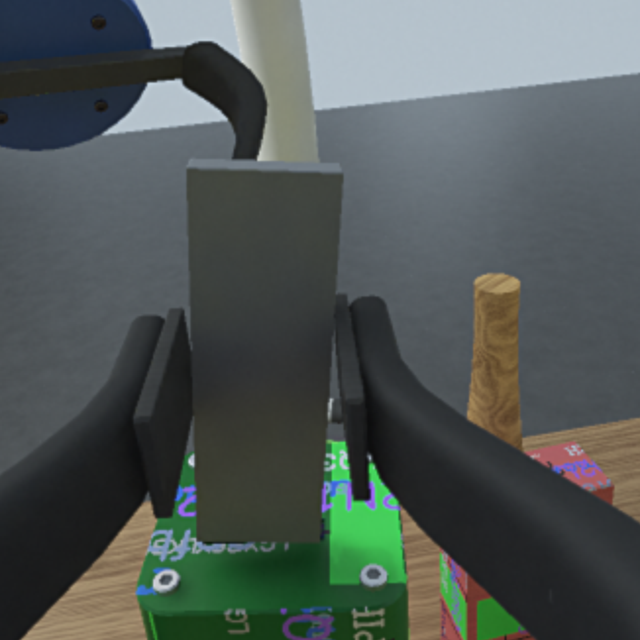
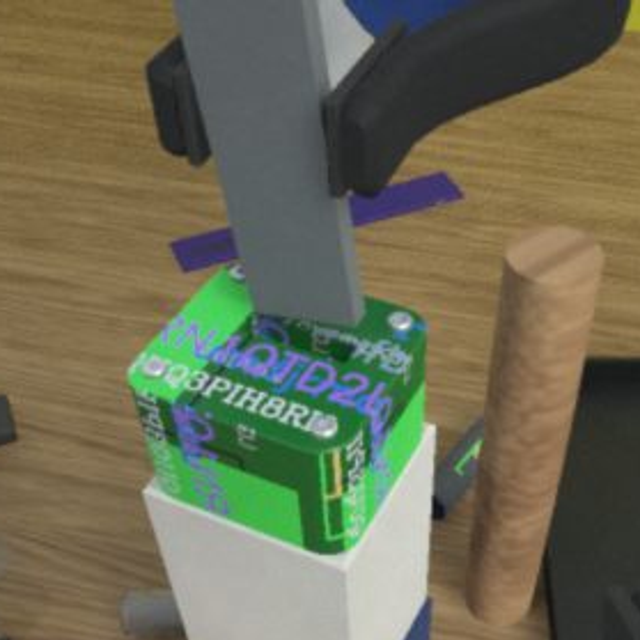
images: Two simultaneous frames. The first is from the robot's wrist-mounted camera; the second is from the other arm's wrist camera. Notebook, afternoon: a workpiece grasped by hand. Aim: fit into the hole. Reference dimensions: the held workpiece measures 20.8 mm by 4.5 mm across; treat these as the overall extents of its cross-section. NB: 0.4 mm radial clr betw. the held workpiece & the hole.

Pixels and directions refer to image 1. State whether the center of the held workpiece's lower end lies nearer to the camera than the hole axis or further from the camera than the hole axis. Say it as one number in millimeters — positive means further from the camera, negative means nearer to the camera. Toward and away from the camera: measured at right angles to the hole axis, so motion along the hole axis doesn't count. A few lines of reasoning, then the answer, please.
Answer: Image 1: tip at (258, 533), hole at (264, 531)
Image 2: tip at (308, 313), hole at (299, 337)
Let g be the gap along the axis, d the offset away from image 1's camera, and s the offset to the right in image 1
s ≈ -1.0 mm
In image 1 it looks -0.2 mm out along the axis: 0.72 g + 0.69 d = -0.2
In image 2 it looks 4.3 mm out along the axis: 0.77 g - 0.6 d + 0.22 s = 4.3
Solving: g = 3.1 mm, d = -3.5 mm
Answer: -3.5

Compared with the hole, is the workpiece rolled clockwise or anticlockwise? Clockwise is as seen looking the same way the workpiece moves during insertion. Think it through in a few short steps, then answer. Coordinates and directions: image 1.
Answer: Across its tip, its midline runs from (198, 532) to (319, 533)
Matched to the hole, that would run from (198, 529) to (319, 537)
So it's rolled about 4° anticlockwise
Answer: Anticlockwise

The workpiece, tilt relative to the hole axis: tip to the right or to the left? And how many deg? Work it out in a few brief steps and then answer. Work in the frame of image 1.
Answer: Tip at (258, 533)
50 mm back along its center line: (263, 269)
If it were straight, that would be at (220, 269)
The difference has a component of 42.3 px to the right
At about 6.98 px/mm, that's 42.3 / 6.98 = 6.1 mm
Its top leans asin(6.1 / 50) = 7° that way, so its tip points to the left
Answer: Left, 7°

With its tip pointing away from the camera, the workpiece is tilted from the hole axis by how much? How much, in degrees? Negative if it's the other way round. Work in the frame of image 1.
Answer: 1

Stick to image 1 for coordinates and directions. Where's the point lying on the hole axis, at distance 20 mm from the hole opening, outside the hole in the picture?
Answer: (251, 440)

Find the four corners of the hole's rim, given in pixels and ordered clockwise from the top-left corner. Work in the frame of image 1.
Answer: (207, 522), (325, 518), (324, 540), (201, 544)

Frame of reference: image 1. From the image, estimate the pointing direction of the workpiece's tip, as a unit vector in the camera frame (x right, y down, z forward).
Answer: [-0.04, 0.92, 0.40]

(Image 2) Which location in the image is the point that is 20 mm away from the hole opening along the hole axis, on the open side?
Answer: (290, 244)

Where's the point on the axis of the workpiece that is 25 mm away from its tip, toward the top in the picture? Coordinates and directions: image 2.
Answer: (282, 185)

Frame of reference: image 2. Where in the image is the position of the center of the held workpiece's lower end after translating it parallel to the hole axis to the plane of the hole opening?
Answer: (310, 326)

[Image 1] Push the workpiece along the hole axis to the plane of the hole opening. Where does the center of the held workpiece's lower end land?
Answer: (260, 546)
